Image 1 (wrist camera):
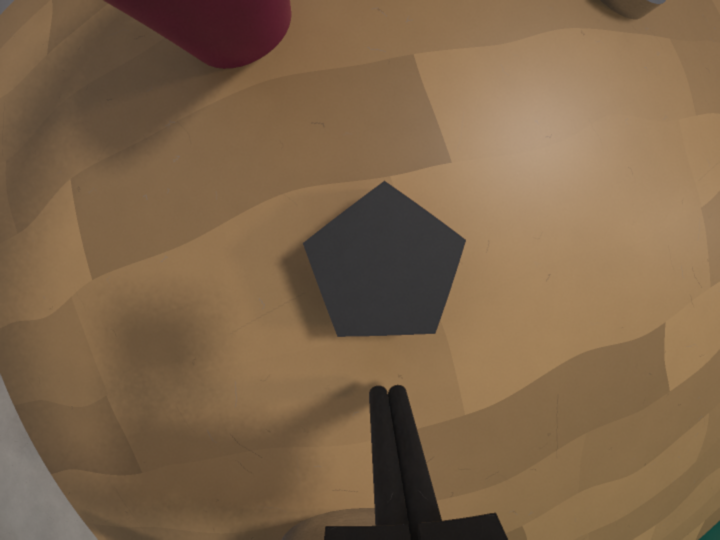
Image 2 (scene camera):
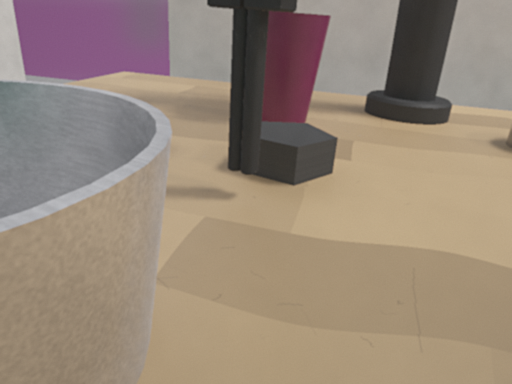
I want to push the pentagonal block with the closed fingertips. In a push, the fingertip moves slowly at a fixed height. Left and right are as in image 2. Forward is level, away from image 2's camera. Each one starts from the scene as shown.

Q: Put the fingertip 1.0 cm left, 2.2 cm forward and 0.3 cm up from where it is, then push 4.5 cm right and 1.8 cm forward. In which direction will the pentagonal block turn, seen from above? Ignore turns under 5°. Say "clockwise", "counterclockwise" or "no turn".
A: counterclockwise

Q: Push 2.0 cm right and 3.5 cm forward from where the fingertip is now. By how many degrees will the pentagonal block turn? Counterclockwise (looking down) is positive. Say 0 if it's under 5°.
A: 0

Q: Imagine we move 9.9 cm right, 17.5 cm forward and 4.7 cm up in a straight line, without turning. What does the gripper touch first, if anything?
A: The pentagonal block

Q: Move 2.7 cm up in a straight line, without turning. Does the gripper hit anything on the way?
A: No

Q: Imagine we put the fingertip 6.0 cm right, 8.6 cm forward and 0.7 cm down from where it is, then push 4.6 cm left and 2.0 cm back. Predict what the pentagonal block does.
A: It slides, and turns counterclockwise by about 35° (seen from above).

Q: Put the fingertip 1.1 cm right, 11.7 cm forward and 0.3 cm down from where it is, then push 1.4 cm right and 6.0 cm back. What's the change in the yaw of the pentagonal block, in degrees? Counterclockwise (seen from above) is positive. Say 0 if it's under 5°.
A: 0
